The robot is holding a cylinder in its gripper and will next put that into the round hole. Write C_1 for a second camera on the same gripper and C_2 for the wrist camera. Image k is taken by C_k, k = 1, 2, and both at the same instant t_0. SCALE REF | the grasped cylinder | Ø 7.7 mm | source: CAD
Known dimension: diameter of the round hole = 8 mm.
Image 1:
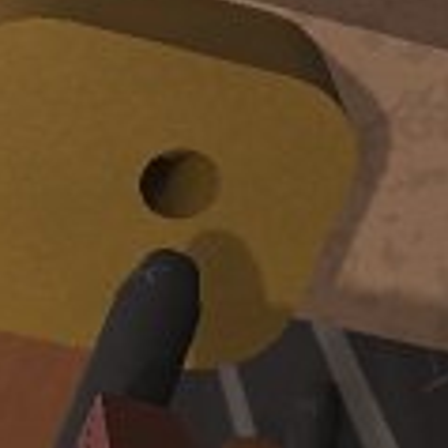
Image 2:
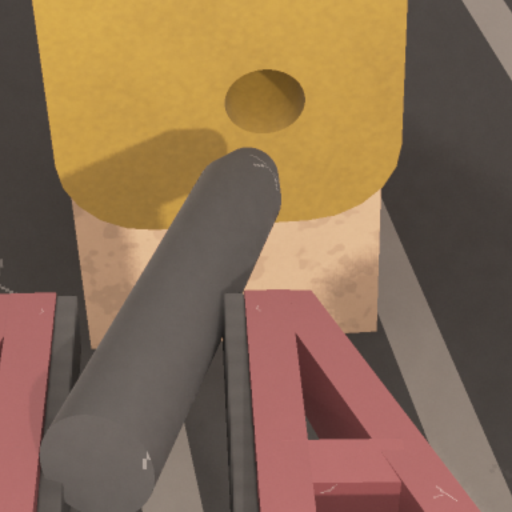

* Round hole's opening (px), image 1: [180, 184]
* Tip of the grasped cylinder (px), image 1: [171, 269]
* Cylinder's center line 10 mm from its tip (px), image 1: [141, 351]
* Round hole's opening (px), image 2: [264, 102]
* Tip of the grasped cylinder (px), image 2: [250, 173]
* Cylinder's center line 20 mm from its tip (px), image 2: [193, 282]
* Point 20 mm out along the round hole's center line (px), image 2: [283, 242]
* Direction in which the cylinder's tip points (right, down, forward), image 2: [0.28, -0.32, 0.91]
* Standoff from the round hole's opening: 0.012 m
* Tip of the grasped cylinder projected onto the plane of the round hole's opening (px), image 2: [241, 94]
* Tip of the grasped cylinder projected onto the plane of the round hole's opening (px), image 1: [163, 201]

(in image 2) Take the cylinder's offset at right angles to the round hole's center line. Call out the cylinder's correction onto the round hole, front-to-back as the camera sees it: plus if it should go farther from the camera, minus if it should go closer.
+1 mm

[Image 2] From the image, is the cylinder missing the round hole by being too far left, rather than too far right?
Yes

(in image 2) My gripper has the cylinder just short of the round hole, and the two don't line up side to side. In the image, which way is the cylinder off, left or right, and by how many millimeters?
Left, 2 mm

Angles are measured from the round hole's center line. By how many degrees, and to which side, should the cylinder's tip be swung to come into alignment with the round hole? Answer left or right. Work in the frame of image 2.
15 degrees, left

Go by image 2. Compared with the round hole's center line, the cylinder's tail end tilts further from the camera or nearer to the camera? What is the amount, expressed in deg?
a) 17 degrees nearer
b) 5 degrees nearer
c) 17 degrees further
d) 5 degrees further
a

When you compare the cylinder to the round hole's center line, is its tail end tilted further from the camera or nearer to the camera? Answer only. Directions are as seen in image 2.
Nearer

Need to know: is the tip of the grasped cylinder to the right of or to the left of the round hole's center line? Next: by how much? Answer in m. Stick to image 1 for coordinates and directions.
Left, 0.002 m

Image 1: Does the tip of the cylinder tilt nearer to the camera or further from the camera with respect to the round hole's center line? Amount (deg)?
Nearer, 9 degrees

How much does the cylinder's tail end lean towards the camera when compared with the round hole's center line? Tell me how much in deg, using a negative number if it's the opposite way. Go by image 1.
-9

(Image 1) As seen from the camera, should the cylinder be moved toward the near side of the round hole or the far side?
near

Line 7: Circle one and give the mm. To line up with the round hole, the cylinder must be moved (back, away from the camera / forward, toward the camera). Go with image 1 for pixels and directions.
Forward, toward the camera, 2 mm
